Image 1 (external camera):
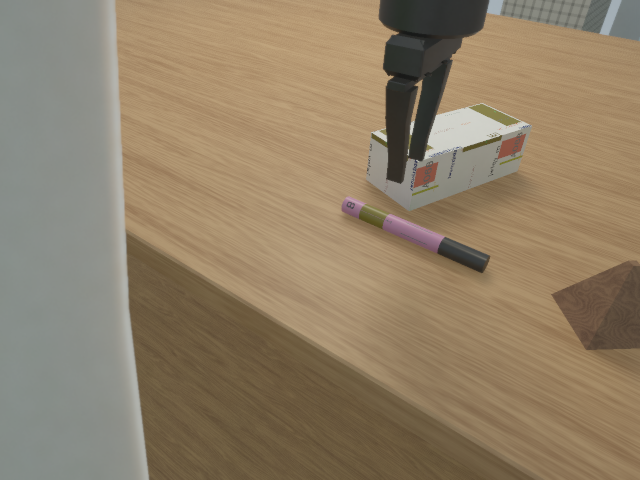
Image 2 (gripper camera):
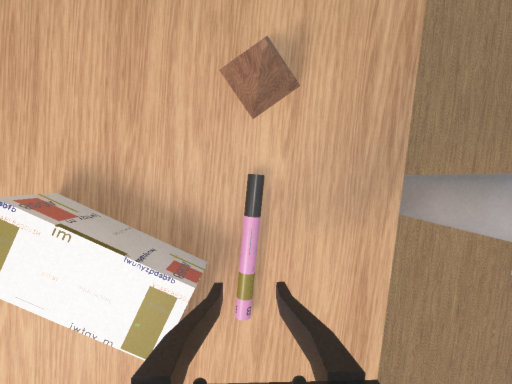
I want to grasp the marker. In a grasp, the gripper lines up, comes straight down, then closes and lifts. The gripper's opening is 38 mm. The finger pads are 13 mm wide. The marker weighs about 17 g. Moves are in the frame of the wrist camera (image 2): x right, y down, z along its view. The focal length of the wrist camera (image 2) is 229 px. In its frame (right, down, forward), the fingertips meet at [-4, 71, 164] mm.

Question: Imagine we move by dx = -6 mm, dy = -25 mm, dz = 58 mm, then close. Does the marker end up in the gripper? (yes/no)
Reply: yes

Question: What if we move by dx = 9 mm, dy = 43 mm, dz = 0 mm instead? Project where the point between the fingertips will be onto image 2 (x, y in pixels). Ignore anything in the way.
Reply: [262, 350]

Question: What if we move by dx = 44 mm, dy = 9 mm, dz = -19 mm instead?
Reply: [319, 318]

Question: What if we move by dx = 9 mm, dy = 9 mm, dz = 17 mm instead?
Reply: [261, 292]

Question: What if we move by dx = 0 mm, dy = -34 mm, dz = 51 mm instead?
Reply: [251, 231]

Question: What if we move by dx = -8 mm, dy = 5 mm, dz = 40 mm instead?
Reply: [242, 277]

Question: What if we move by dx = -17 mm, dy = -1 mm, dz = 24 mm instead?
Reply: [229, 277]
